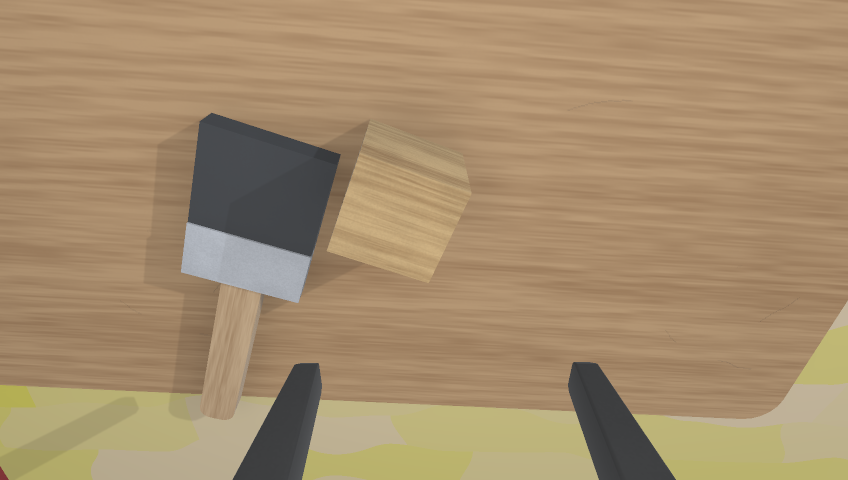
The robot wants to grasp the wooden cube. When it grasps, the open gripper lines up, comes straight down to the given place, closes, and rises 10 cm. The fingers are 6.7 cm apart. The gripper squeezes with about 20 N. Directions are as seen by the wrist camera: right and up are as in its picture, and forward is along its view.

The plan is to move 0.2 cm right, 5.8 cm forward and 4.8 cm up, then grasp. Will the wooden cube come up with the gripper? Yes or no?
No

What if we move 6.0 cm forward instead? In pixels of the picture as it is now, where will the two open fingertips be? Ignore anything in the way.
(353, 331) and (523, 331)

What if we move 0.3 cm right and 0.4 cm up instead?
(331, 359) and (580, 358)
